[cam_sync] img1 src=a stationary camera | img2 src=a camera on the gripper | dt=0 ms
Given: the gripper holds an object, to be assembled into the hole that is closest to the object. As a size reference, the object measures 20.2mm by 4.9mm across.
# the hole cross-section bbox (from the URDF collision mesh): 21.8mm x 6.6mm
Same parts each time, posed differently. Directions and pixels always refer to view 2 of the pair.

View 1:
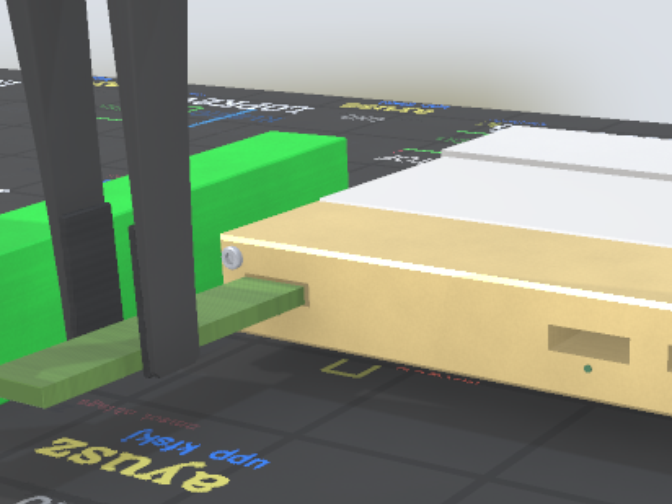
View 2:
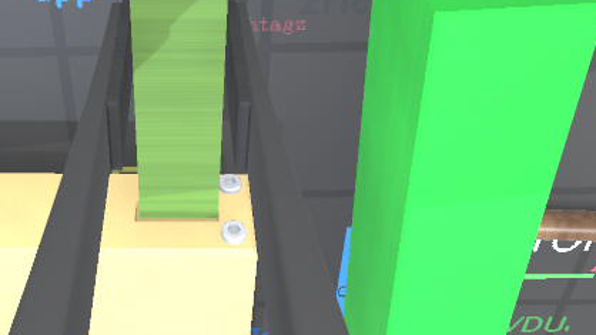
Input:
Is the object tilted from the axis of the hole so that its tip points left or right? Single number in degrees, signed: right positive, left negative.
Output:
0.0

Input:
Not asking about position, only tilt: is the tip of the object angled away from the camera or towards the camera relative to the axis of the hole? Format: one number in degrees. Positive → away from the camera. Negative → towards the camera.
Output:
0.5

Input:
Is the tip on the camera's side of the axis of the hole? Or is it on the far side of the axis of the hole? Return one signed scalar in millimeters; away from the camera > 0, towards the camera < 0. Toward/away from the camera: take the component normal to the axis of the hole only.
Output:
0.1
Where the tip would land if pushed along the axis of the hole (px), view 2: (178, 211)

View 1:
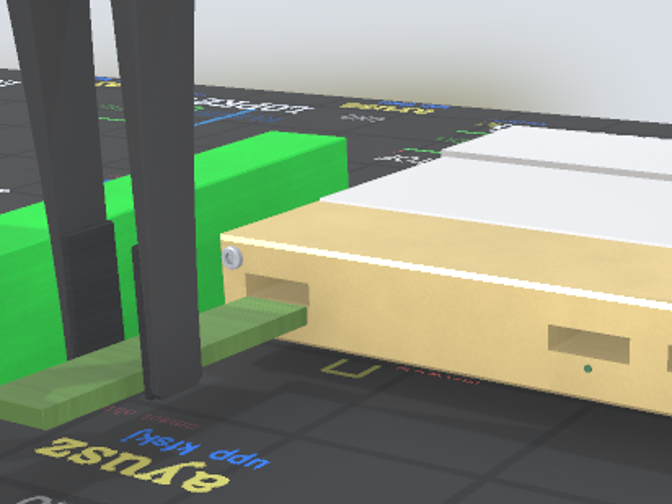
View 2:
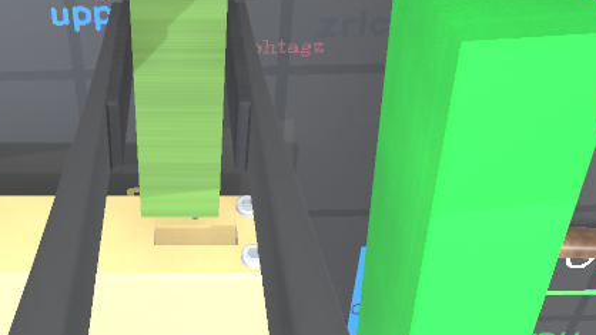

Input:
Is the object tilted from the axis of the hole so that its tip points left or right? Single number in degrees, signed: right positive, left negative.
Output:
0.3

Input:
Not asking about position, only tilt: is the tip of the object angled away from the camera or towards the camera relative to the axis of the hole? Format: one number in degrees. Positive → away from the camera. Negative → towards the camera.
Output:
1.2

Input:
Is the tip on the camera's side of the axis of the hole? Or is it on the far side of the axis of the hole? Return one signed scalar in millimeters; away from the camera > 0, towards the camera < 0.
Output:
3.5
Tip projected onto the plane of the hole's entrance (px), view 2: (179, 224)

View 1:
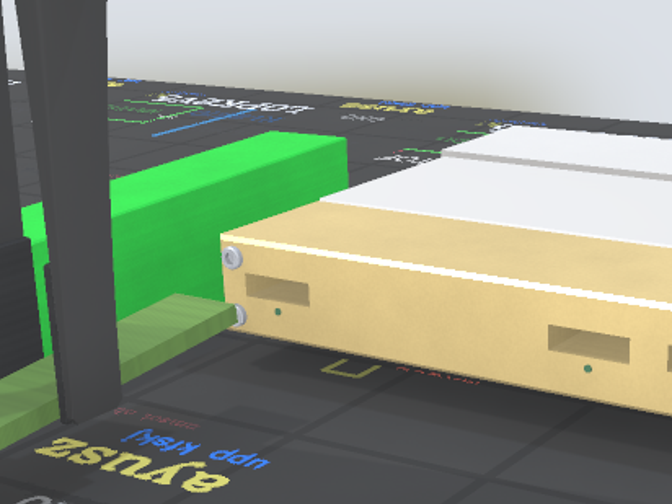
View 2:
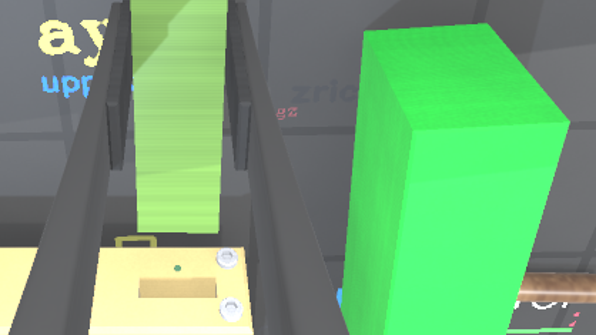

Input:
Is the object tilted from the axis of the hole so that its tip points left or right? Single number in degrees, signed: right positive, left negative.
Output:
-0.2

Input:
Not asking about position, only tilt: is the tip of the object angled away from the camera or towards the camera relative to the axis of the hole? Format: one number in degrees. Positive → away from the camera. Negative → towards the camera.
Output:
-4.9

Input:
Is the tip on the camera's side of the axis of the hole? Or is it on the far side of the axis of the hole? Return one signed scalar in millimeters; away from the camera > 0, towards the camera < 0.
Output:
-2.6
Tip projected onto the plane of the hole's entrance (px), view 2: (178, 295)
